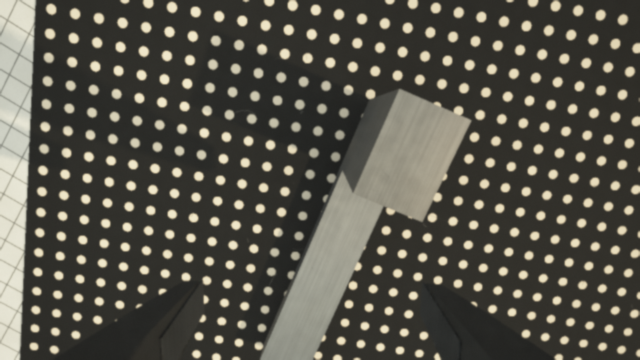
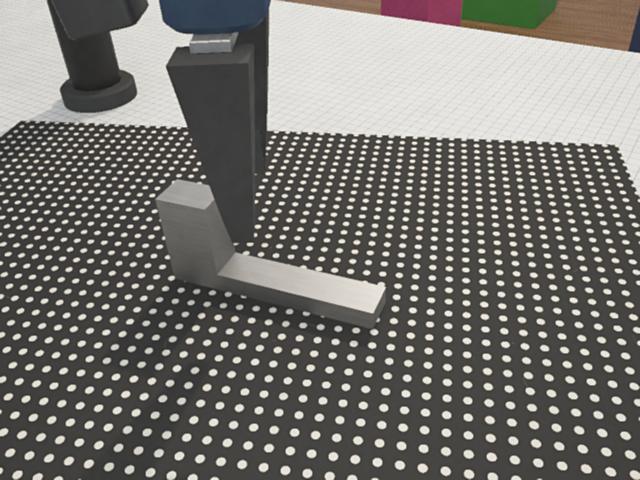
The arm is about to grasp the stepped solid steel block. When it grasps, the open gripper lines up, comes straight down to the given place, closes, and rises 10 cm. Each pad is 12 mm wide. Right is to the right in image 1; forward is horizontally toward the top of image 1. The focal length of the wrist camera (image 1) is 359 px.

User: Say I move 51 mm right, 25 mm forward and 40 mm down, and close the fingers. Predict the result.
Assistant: It slips out as the fingers close.
